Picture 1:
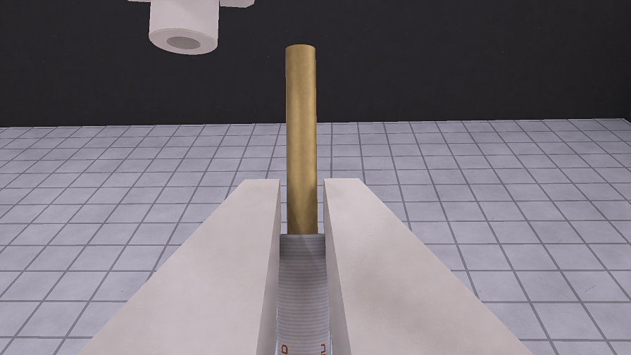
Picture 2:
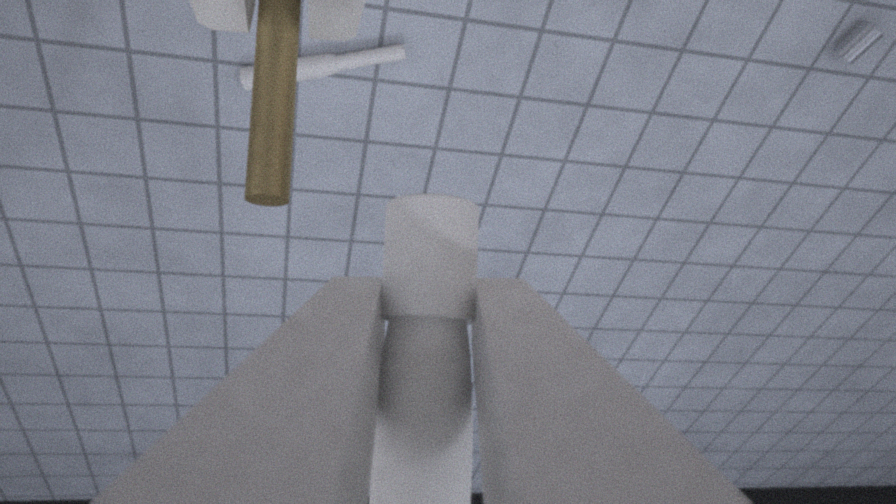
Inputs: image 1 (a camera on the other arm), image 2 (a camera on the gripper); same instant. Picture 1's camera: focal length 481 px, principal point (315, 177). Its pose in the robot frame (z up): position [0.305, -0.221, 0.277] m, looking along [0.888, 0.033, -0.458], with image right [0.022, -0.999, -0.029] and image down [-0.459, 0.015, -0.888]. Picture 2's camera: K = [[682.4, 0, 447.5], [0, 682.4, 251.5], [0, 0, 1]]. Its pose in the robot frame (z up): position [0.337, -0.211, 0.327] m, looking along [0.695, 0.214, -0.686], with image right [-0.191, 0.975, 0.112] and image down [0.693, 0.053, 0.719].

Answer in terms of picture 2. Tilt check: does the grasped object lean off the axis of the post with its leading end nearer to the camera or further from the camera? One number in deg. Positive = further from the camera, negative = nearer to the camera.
-1
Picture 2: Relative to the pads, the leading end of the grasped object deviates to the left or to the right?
Right
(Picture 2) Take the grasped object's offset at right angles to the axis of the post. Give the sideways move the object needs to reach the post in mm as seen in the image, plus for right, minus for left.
-22.5 mm
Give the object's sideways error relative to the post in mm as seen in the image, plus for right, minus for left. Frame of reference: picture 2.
+22.5 mm
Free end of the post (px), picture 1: (300, 49)
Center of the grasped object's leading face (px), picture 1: (183, 43)
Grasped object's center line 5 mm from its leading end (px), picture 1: (184, 18)
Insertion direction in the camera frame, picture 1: [0.01, 1.00, -0.08]
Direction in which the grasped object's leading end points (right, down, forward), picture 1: [-0.01, 0.99, -0.11]
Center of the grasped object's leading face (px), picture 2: (432, 205)
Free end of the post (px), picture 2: (266, 200)
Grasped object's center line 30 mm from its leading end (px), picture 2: (423, 430)
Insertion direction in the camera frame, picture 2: [0.01, -0.98, 0.21]
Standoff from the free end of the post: 0.4 mm
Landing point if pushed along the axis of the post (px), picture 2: (432, 203)
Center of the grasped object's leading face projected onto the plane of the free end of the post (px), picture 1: (183, 45)
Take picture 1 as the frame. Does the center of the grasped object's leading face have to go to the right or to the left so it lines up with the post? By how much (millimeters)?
Right, 22.7 mm
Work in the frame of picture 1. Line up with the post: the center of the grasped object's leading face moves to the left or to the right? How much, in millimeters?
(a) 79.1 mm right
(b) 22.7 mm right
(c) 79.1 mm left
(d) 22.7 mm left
b
